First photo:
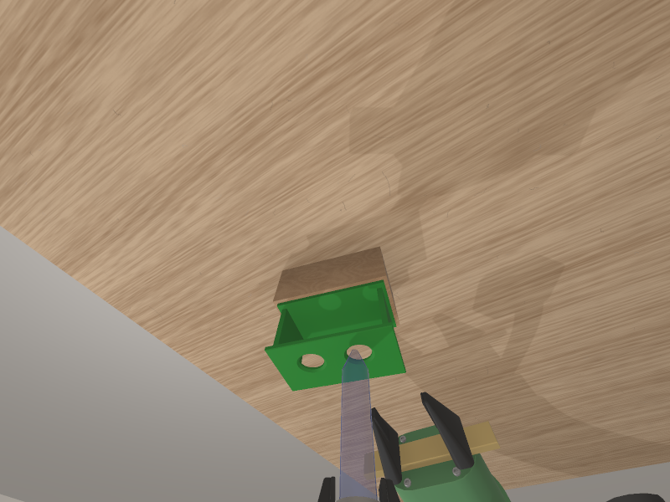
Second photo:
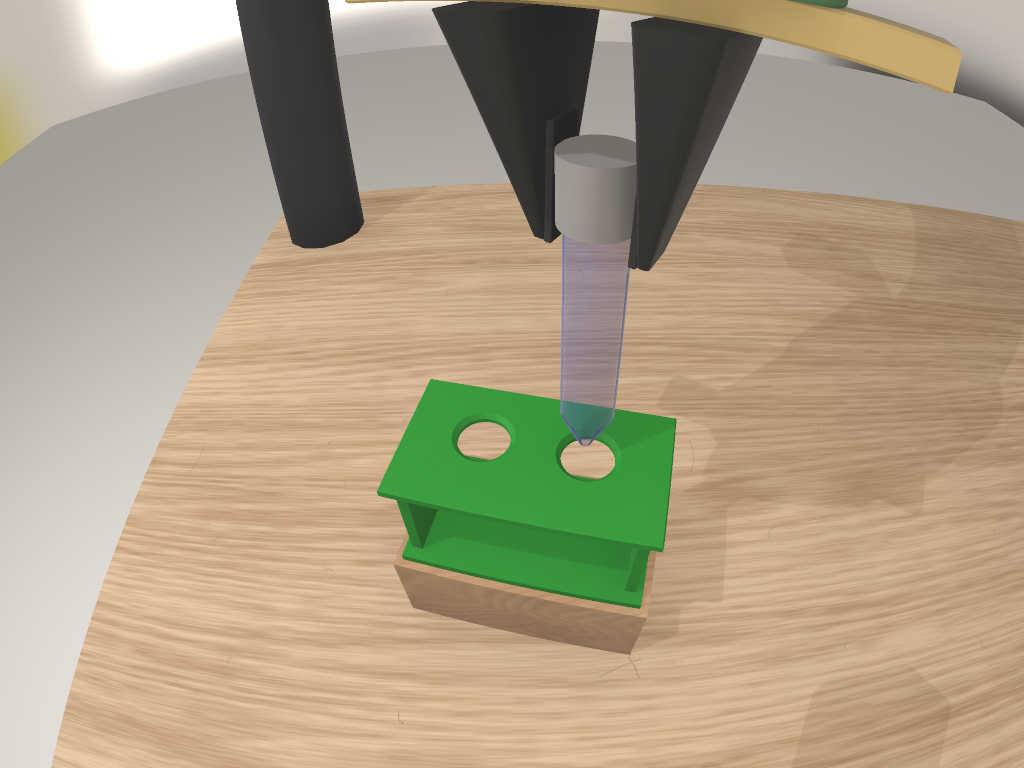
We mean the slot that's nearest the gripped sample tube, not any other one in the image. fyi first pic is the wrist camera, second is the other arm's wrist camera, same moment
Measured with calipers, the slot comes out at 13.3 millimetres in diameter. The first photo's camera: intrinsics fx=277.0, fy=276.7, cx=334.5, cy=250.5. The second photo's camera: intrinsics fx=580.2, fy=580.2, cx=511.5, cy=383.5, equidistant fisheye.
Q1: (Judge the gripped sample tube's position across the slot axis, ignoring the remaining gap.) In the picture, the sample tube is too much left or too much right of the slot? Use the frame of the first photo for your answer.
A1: Too much left
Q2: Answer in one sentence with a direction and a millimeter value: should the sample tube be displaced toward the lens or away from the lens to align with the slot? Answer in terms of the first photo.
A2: It should be displaced 3 mm away from the lens.
